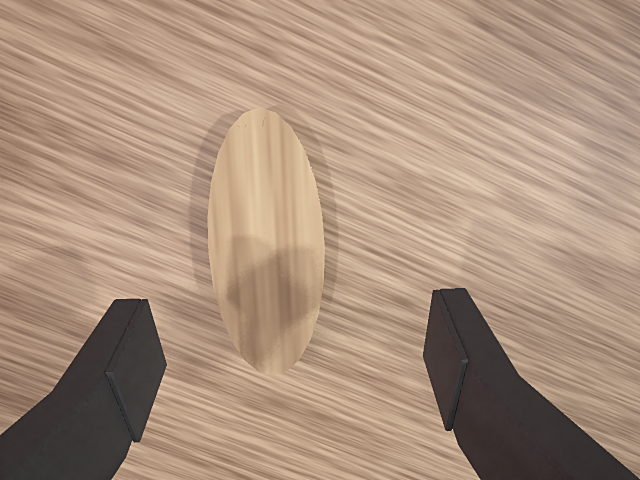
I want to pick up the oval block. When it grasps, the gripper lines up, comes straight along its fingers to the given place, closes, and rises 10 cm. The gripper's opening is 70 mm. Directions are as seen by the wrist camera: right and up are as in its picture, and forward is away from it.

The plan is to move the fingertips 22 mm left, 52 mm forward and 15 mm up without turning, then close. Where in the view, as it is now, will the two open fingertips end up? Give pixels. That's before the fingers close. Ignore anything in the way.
(152, 264) and (336, 259)

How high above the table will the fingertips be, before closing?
11 mm

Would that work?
Yes

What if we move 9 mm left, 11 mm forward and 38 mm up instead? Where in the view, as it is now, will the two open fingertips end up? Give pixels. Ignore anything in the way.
(140, 192) and (386, 185)

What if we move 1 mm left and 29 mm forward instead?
(188, 313) and (401, 306)
